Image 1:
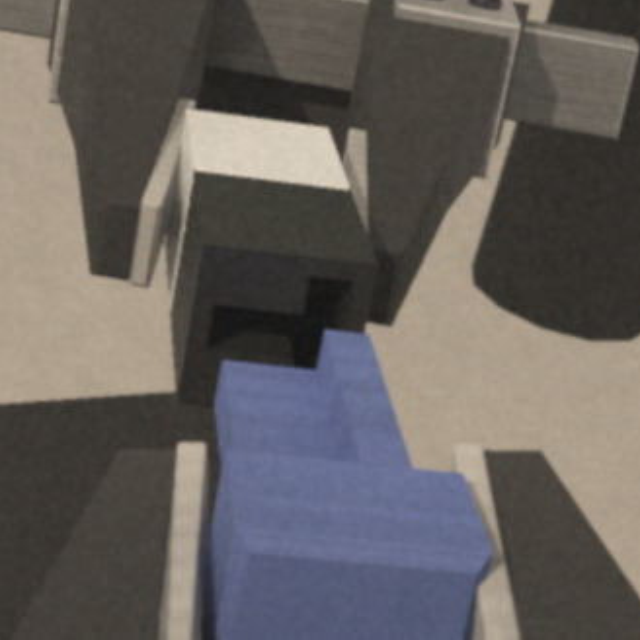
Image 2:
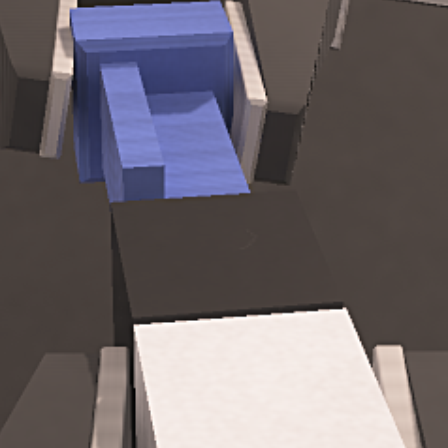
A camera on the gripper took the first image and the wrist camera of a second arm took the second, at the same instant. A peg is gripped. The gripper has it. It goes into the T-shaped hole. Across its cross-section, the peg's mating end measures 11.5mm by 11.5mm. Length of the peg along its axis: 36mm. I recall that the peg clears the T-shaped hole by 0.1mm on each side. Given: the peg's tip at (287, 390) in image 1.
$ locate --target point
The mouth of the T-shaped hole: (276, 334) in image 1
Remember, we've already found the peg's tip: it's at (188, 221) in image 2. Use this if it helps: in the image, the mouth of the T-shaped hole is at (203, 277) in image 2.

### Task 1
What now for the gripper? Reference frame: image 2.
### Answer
It's lined up and straight, so guide it straight in.
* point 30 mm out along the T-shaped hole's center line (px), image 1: (315, 521)
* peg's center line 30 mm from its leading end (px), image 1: (333, 607)
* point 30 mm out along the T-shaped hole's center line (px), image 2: (162, 129)
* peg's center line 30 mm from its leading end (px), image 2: (150, 90)
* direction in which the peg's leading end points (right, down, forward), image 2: [0.16, 0.37, -0.91]
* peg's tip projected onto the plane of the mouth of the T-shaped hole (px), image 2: (203, 278)
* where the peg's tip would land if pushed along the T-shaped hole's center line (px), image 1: (276, 335)
